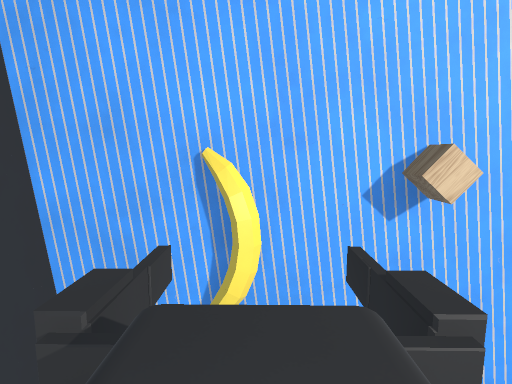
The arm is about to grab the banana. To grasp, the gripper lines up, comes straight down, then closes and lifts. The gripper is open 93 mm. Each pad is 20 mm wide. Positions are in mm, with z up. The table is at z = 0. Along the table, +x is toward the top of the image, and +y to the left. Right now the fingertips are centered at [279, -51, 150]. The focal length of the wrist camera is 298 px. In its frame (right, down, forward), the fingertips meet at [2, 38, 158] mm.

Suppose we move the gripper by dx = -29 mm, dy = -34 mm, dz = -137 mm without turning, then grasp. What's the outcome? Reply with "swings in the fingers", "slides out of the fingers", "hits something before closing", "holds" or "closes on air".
hits something before closing

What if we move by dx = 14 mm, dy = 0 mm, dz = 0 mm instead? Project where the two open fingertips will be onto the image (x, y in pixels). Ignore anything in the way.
[170, 236] and [347, 237]

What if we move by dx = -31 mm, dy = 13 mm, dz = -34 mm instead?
[168, 289] and [310, 290]

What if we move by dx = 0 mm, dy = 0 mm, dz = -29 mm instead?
[185, 245] and [333, 246]
